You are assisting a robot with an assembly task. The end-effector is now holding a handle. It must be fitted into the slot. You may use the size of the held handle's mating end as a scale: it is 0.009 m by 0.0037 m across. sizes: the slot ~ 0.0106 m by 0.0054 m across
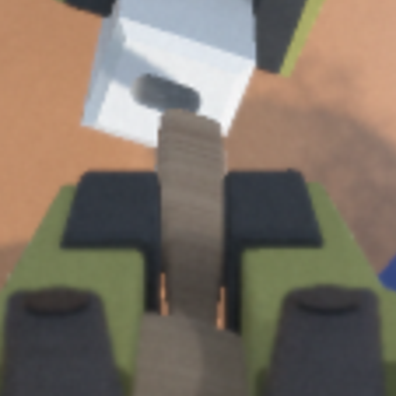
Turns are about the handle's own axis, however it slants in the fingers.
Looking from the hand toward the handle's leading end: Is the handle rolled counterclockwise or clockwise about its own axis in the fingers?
clockwise
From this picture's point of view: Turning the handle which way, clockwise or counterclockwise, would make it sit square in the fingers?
counterclockwise
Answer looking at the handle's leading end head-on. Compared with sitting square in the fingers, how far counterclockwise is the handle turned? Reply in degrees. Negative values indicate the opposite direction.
15.9
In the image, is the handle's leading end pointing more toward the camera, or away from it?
away
